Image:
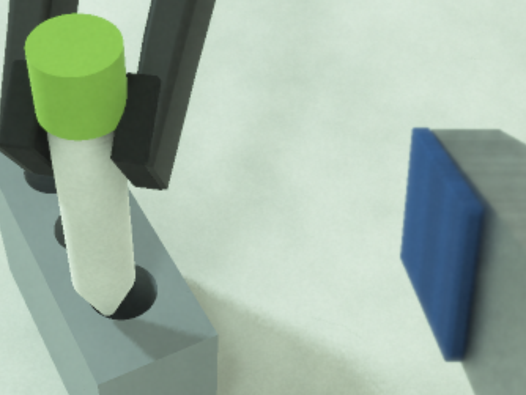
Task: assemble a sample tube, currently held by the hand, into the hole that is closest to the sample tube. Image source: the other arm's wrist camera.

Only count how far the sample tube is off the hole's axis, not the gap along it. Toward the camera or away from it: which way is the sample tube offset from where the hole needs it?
Toward
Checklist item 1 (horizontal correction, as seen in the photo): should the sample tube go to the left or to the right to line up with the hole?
Right
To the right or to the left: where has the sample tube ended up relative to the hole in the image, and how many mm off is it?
To the left, 4 mm
